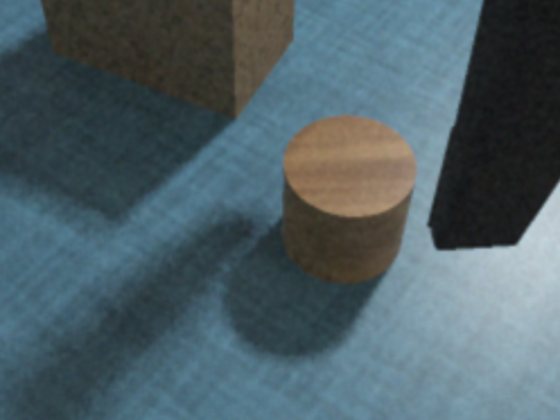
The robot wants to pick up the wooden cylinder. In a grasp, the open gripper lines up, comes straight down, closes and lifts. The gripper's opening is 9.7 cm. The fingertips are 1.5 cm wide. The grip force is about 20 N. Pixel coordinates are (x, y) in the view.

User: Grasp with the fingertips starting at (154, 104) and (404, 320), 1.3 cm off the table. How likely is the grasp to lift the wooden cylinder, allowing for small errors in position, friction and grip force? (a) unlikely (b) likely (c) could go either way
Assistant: c
